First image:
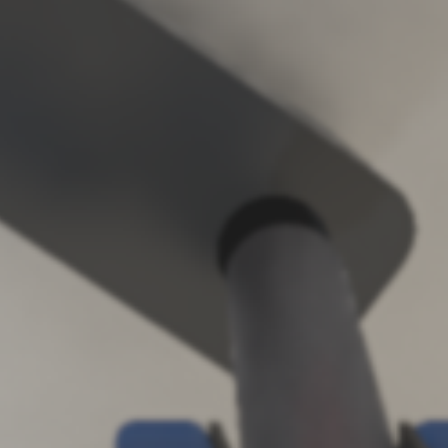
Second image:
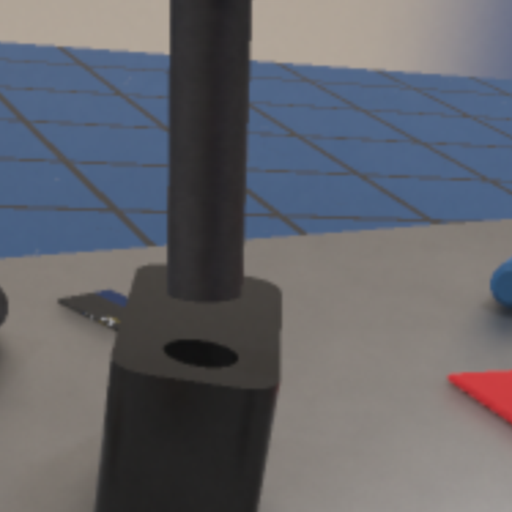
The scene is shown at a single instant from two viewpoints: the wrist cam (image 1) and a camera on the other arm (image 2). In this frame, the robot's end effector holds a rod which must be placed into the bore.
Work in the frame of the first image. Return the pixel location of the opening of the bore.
[273, 250]

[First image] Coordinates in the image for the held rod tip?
[285, 281]

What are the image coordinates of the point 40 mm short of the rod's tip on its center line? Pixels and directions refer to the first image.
[313, 434]

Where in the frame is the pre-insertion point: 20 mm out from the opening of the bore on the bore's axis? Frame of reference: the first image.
[309, 300]

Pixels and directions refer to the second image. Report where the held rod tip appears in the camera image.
[204, 293]

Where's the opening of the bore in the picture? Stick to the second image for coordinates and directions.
[201, 353]

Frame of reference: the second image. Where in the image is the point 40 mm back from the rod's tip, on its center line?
[210, 35]

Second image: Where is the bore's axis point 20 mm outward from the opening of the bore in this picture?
[217, 237]

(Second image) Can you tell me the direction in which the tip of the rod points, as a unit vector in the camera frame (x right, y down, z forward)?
[-0.02, 0.91, 0.42]

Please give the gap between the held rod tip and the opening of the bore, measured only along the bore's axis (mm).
10.5 mm

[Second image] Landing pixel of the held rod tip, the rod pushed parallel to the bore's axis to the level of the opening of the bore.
[196, 352]

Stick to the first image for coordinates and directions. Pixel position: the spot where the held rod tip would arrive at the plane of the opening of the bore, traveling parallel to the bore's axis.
[268, 256]

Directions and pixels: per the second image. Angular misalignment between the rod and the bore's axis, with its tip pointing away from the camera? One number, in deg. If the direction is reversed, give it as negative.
-4

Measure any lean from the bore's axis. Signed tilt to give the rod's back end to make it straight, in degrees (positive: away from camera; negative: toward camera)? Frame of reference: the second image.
-4°

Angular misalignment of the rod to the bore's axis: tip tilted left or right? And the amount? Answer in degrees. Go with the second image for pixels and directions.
right, 7 degrees

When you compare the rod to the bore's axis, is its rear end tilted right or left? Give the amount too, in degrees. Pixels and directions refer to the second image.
left, 7 degrees

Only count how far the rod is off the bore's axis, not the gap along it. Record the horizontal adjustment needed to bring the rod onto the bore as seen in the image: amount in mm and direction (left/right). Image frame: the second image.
0.9 mm right

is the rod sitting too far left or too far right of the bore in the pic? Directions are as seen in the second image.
too far left

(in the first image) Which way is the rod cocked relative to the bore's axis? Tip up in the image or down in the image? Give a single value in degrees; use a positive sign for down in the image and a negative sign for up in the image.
-3

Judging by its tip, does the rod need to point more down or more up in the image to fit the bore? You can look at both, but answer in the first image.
down
